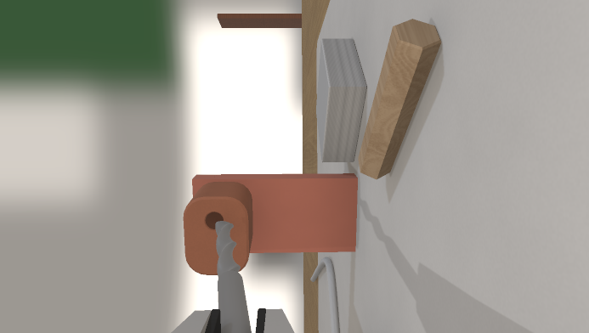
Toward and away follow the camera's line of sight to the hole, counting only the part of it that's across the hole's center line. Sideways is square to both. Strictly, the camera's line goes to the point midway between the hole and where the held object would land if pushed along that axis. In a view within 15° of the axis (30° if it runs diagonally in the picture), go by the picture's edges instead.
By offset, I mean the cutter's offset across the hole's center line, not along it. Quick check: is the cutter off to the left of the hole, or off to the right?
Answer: It's off to the right.

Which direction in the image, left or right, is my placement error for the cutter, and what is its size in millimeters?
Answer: Right, 5.4 mm

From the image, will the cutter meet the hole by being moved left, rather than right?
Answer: Yes

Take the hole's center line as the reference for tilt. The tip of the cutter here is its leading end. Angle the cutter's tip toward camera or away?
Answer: toward

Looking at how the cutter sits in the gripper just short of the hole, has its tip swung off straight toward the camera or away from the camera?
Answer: Its tip has swung 4.3° away from the camera.

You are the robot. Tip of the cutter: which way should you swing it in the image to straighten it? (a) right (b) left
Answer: a

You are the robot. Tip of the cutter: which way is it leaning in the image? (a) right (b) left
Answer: b
